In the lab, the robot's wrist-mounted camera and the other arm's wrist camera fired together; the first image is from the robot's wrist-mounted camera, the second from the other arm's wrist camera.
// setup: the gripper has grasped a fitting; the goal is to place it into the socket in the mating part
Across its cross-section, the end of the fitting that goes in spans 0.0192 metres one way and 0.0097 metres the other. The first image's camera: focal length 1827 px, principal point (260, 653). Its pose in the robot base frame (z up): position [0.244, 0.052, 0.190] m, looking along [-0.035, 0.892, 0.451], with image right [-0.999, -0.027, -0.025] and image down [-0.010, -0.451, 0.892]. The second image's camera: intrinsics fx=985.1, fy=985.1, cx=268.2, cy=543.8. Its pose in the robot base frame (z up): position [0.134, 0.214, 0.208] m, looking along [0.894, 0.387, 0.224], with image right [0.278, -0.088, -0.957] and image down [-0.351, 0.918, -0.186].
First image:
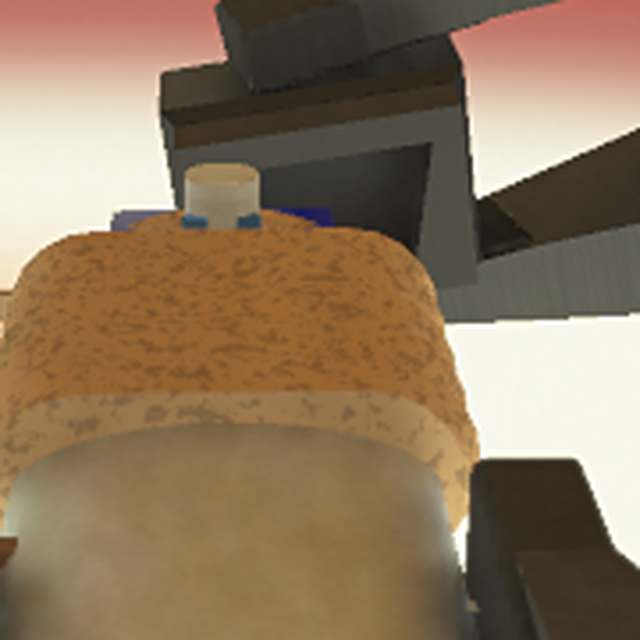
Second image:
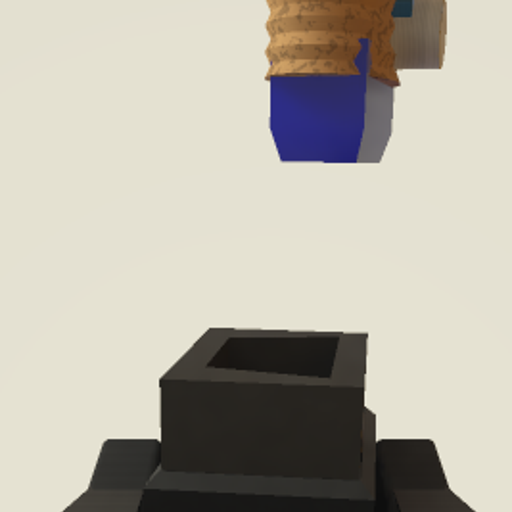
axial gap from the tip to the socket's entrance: 18.3 mm
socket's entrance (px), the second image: (276, 353)
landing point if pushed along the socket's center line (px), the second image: (324, 337)
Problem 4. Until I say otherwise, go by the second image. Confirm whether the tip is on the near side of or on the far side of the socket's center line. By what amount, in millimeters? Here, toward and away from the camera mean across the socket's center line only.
far side, 9.9 mm
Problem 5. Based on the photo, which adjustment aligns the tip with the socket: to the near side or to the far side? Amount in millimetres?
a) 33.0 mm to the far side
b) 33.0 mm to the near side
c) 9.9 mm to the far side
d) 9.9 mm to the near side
d
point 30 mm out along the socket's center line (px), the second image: (283, 24)
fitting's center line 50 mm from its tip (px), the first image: (226, 496)
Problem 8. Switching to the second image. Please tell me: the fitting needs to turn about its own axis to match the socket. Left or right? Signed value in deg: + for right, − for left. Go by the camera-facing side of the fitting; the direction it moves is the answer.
8
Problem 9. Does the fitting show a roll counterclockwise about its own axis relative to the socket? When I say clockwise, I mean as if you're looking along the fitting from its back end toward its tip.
no
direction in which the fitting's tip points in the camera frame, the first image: [-0.02, -0.52, 0.86]
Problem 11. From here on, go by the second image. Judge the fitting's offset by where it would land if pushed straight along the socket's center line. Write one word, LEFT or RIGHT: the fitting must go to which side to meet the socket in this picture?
LEFT
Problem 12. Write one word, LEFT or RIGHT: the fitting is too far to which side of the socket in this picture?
RIGHT
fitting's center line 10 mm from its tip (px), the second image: (335, 56)
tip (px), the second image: (331, 162)
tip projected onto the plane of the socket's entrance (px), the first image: (221, 191)
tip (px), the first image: (222, 252)
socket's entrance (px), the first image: (329, 218)
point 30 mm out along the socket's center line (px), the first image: (349, 327)
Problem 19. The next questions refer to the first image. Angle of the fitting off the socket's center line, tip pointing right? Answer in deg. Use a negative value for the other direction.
0
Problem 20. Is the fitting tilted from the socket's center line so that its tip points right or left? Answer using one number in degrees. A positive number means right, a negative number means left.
0
